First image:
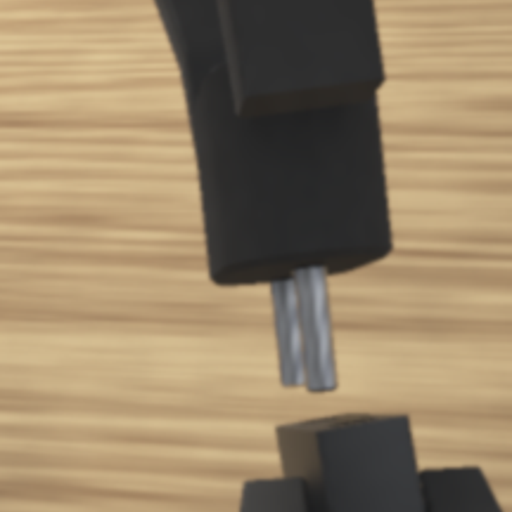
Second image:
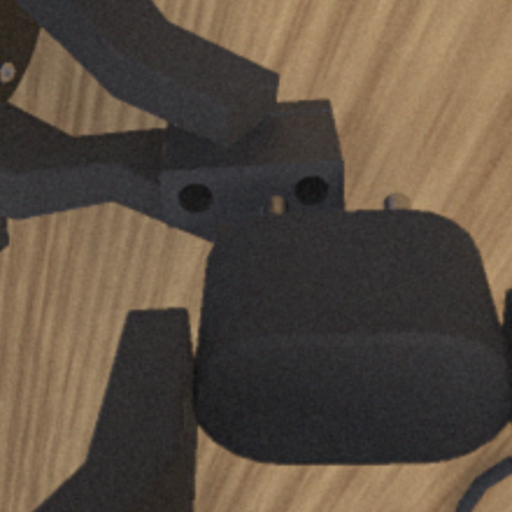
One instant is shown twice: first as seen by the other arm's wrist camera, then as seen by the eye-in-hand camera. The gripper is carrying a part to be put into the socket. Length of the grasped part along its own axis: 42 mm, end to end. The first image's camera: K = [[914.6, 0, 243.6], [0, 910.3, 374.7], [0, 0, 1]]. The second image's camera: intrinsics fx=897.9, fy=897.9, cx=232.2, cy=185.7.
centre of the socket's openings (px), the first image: [333, 421]
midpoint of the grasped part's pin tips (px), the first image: [307, 389]
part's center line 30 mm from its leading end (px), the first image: [285, 177]
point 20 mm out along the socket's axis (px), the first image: [306, 266]
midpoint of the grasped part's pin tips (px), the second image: [335, 203]
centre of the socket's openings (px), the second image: [253, 194]
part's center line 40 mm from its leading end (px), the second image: [350, 393]
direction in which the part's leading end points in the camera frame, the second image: [0.05, -0.56, 0.83]
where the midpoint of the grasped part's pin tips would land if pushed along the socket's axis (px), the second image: [333, 189]
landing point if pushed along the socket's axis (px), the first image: [313, 419]

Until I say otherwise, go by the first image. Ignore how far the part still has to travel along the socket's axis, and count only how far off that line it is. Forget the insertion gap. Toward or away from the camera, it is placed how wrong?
Too far away from the camera

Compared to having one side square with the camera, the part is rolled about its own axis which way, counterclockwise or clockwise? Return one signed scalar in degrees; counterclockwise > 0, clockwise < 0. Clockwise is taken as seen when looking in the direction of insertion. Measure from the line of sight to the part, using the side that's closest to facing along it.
11

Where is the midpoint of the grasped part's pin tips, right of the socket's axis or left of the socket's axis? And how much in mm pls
left, 2.6 mm

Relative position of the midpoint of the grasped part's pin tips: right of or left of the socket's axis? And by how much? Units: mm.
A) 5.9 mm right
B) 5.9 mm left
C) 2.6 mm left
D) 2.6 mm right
C

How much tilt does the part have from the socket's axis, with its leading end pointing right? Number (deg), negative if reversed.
-4

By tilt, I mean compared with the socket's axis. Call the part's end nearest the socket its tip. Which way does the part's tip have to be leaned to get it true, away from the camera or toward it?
Toward
